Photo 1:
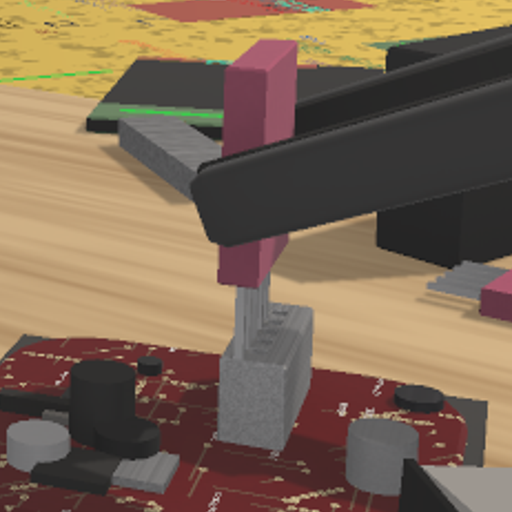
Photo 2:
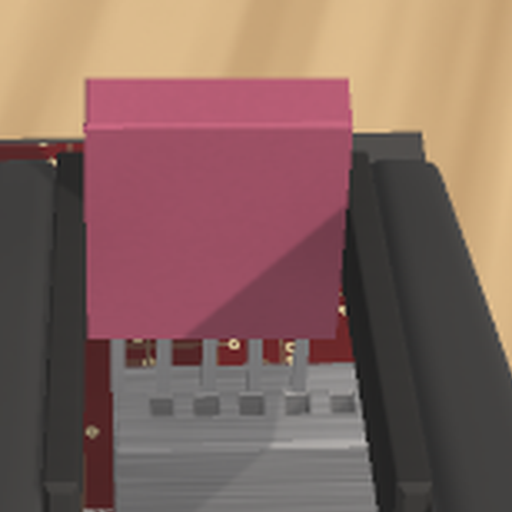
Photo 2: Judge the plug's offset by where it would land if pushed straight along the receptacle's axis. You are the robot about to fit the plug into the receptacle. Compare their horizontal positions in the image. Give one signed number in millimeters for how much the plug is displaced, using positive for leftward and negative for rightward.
+3.4 mm
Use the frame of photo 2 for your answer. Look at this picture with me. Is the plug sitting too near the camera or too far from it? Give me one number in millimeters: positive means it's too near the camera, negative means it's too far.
-1.1 mm
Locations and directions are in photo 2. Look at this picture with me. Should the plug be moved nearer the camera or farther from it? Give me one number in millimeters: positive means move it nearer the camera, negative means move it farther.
+1.1 mm
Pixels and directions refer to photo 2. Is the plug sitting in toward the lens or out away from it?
out
